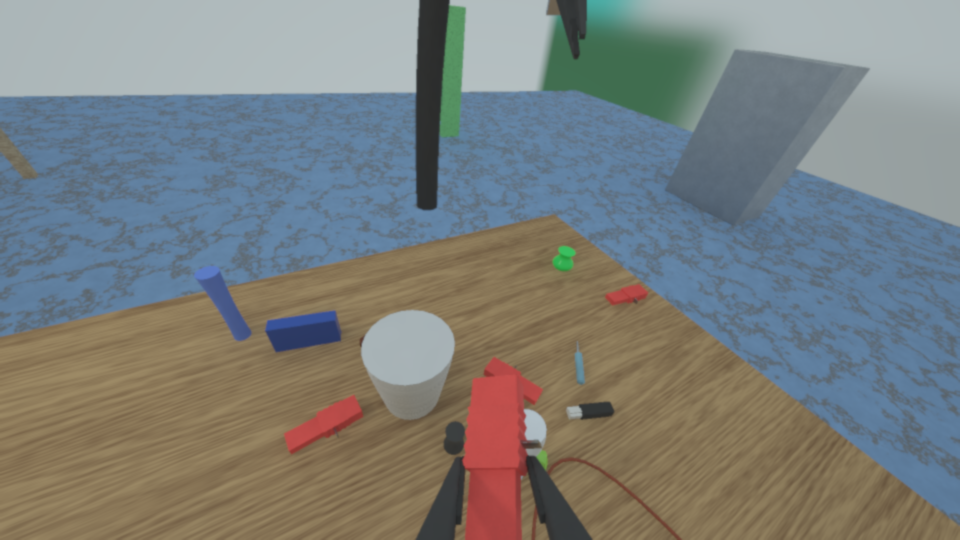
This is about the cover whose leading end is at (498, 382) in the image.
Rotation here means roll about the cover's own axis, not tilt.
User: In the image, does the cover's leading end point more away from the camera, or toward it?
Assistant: Away
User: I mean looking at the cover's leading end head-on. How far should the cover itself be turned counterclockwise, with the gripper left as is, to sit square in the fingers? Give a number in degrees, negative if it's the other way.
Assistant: 19
